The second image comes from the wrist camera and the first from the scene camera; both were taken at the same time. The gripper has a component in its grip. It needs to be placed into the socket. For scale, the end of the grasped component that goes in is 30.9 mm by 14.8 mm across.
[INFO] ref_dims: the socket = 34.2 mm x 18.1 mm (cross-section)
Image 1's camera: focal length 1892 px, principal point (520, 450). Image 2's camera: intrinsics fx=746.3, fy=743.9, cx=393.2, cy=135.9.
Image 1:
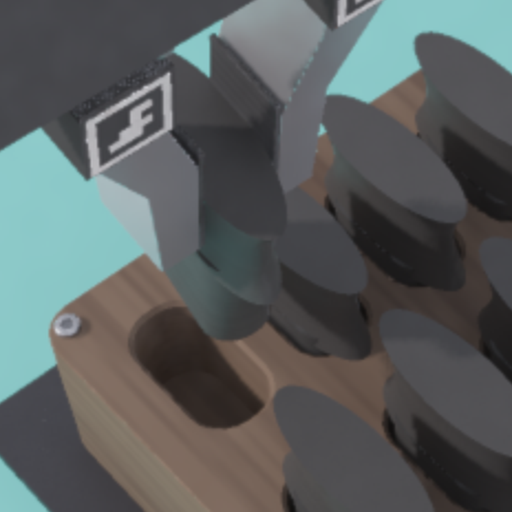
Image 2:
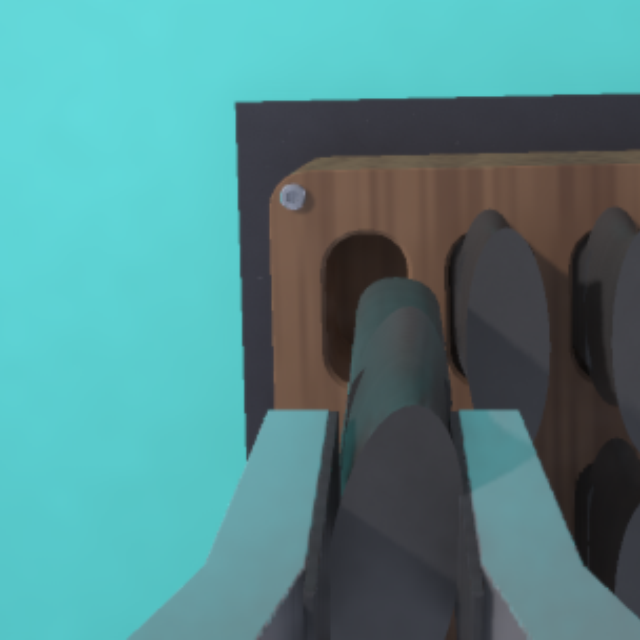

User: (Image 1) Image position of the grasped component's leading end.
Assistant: (209, 278)
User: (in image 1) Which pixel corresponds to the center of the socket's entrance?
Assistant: (200, 363)
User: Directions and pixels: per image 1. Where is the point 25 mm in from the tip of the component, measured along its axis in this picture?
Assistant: (210, 216)
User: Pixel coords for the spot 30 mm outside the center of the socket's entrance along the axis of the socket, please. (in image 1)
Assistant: (183, 280)
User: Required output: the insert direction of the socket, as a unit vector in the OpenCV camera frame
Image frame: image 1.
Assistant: [-0.03, 0.51, 0.86]
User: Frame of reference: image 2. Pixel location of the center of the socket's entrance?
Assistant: (367, 312)
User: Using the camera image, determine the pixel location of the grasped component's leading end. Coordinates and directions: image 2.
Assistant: (392, 352)
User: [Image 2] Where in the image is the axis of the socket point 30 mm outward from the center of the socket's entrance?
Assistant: (360, 359)
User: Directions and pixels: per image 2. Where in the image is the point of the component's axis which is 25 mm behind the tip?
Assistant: (393, 435)
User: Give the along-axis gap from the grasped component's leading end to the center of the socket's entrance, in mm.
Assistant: 25.8
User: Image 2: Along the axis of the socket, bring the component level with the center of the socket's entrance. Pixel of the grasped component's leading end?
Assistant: (393, 312)
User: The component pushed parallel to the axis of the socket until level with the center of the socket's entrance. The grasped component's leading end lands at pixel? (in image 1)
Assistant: (223, 349)
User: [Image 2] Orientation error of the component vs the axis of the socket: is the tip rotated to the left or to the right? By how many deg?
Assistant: 1 deg left
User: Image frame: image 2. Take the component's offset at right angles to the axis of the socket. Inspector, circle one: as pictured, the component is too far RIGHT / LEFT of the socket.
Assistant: Right
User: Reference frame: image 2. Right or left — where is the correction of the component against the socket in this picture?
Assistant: Left
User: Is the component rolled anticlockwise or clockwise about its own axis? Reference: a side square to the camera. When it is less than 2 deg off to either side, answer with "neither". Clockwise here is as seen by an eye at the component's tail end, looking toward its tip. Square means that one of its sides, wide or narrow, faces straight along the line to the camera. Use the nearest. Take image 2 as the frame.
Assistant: clockwise
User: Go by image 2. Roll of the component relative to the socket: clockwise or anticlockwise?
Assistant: clockwise
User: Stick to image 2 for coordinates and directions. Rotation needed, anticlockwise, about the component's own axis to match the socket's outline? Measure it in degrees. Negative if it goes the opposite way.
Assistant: 8
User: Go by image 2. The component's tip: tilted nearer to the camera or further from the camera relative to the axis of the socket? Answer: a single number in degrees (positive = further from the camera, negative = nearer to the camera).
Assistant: -10
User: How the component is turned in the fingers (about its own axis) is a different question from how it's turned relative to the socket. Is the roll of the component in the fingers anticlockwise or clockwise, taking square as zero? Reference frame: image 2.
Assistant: clockwise
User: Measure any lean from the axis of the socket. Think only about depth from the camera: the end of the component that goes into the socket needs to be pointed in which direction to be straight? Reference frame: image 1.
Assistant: Toward the camera
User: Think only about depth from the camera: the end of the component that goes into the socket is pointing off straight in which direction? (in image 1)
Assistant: Away from the camera
